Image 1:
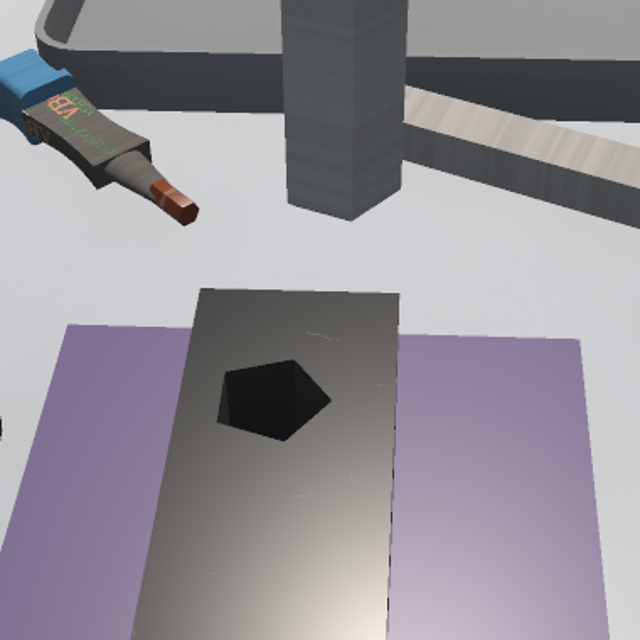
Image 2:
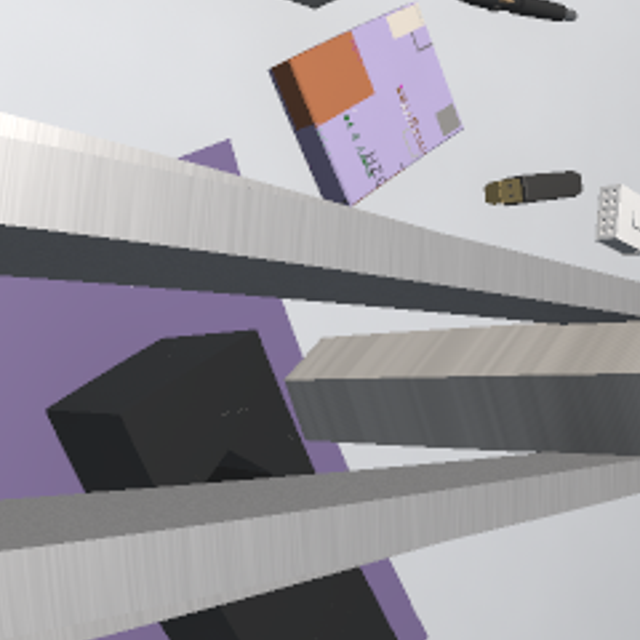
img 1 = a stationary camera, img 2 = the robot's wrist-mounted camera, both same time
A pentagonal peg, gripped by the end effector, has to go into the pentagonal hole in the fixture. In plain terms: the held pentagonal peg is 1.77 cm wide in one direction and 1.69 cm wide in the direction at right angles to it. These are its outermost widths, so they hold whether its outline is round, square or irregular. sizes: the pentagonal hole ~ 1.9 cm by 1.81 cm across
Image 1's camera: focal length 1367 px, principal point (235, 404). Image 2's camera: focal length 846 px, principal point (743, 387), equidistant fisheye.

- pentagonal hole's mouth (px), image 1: (270, 398)
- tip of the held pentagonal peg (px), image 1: (340, 191)
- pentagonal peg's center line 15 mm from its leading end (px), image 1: (340, 107)
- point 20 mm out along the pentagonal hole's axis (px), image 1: (264, 304)
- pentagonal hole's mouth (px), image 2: (237, 499)
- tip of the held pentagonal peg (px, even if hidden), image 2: (322, 392)
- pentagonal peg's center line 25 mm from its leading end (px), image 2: (421, 391)
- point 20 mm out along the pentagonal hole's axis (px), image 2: (295, 509)
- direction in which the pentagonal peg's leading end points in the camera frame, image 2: [-0.92, 0.01, 0.39]
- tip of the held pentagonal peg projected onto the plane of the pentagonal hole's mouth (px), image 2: (238, 391)
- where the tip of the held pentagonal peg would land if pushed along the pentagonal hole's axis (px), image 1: (341, 325)
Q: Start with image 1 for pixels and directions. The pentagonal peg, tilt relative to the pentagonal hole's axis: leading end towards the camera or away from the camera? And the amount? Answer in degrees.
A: 0 degrees
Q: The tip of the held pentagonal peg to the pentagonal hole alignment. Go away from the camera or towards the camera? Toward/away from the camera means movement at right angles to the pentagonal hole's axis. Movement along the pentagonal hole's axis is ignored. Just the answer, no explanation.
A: towards
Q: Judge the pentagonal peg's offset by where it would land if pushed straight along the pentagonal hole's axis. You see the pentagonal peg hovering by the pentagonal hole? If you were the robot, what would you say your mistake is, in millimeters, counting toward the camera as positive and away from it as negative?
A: -17.1 mm
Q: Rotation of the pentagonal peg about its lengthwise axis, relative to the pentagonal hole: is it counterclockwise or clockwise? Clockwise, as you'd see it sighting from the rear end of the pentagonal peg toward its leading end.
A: clockwise
